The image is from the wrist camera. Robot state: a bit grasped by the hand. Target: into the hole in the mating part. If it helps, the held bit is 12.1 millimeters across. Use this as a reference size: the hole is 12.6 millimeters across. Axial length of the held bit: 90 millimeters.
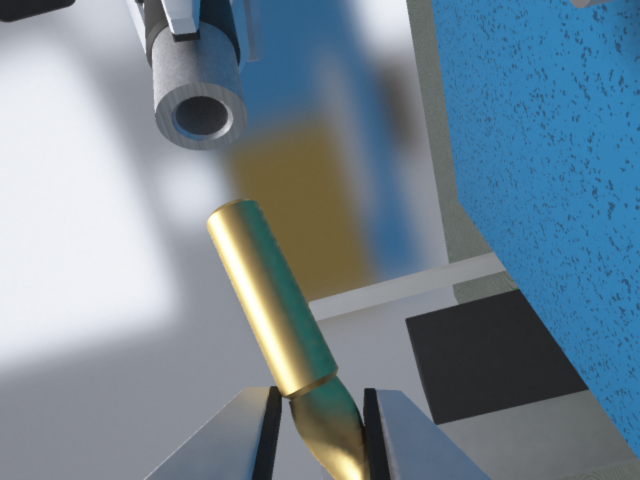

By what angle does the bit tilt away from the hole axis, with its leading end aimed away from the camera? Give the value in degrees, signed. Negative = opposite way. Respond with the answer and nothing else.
-11.6
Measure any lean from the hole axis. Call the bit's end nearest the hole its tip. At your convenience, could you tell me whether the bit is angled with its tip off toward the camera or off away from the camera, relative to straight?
Toward
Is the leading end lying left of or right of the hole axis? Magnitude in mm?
3.5 mm right
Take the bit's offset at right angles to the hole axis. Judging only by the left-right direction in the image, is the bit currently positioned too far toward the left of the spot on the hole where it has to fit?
No
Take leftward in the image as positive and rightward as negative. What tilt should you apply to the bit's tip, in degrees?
-15.3°
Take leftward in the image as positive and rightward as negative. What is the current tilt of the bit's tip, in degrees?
15.3°
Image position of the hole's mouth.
(202, 119)
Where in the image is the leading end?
(231, 210)
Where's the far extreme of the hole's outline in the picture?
(205, 137)
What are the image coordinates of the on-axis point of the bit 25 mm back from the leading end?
(279, 315)
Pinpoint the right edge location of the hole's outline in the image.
(228, 117)
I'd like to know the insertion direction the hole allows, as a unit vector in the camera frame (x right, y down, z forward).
[-0.22, -0.84, 0.49]
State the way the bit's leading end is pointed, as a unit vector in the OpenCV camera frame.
[-0.44, -0.86, 0.24]
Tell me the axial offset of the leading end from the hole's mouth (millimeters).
28.3
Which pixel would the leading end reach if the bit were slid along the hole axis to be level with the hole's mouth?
(217, 118)
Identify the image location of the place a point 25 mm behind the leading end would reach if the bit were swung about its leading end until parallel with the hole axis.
(247, 318)
